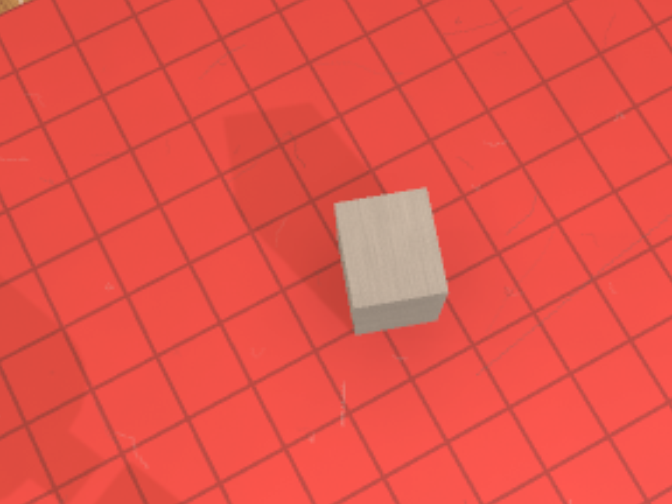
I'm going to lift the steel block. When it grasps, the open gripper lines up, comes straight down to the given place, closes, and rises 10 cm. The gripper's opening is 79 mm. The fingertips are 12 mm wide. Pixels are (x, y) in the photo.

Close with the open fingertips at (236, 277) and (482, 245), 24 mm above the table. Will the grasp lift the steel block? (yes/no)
yes
